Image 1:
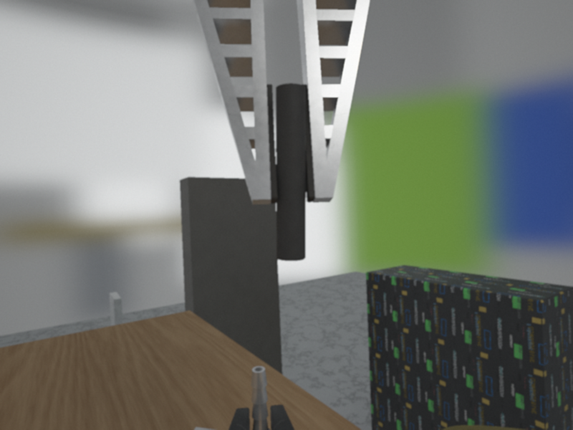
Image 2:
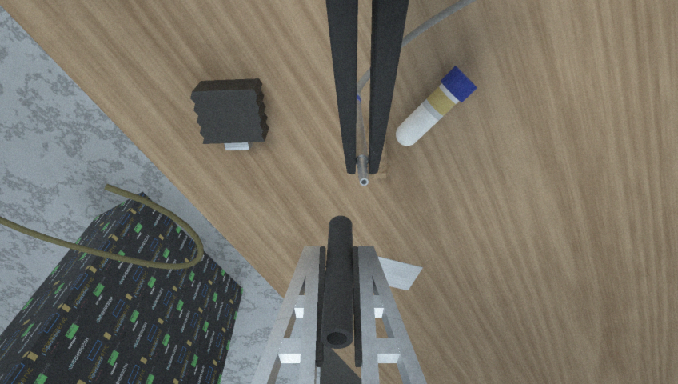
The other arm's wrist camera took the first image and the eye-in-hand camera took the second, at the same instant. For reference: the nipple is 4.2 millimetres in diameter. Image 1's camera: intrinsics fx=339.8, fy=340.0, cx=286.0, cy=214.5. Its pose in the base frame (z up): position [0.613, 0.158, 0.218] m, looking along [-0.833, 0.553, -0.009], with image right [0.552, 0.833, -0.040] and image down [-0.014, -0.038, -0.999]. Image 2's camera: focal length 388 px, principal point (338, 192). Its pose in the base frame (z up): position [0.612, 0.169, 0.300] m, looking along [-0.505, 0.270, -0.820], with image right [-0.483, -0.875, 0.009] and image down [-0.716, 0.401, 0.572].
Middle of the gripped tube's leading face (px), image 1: (291, 258)
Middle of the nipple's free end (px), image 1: (258, 369)
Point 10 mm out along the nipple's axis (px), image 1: (257, 331)
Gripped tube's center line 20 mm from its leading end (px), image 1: (290, 178)
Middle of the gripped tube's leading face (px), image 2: (340, 224)
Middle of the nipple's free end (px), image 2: (364, 182)
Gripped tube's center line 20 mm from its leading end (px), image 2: (339, 269)
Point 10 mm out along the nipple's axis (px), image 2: (365, 196)
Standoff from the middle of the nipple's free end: 0.0284 m
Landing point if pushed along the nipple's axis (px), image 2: (340, 178)
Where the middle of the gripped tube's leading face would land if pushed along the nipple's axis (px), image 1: (294, 369)
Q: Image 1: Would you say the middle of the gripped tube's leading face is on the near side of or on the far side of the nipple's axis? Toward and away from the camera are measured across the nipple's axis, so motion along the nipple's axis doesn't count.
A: Near side
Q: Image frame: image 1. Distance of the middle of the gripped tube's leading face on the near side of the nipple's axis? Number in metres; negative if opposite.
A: 0.0010
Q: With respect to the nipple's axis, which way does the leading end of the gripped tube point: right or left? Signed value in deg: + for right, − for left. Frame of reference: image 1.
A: -1
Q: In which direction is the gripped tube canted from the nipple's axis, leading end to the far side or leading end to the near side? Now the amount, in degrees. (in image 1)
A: 1° to the near side
